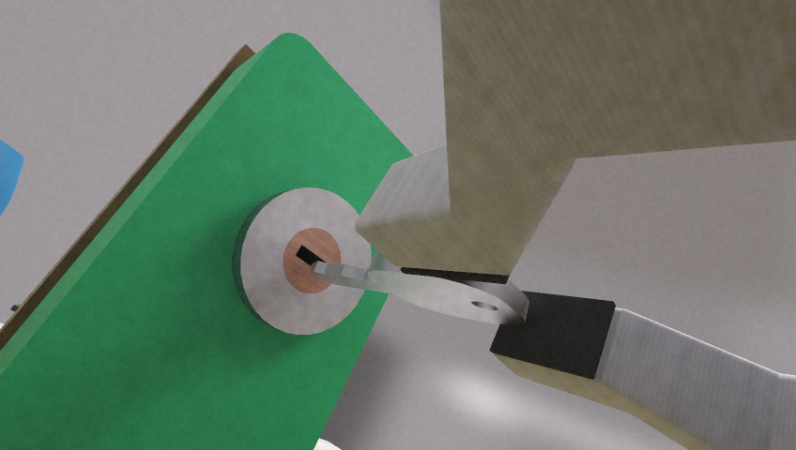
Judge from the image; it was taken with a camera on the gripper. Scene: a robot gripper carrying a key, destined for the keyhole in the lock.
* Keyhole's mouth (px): (313, 260)
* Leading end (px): (313, 271)
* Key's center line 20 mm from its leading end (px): (387, 281)
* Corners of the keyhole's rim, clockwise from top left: (301, 244), (330, 265), (324, 276), (295, 255)
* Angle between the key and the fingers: 13°
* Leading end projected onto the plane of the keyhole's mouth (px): (306, 270)
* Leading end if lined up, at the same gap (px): (320, 261)

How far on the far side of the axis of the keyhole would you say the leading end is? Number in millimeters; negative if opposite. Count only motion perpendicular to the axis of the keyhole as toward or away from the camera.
-1.3

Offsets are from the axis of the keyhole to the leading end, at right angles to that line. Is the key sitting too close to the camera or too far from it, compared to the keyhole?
Too close

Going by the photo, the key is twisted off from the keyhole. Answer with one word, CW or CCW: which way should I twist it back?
CW

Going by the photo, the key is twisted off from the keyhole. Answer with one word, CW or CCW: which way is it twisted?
CCW

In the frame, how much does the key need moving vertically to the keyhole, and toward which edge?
2.2 mm, toward the top edge

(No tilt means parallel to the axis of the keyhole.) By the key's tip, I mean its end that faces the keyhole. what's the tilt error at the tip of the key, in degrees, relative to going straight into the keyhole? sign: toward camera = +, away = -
+10°

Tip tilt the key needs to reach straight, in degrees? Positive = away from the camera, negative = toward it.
+10°

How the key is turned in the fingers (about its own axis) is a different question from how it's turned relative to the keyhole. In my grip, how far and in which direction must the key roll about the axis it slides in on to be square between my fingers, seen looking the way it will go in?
12° clockwise

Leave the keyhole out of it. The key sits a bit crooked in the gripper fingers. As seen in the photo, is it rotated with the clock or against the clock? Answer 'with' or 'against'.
against
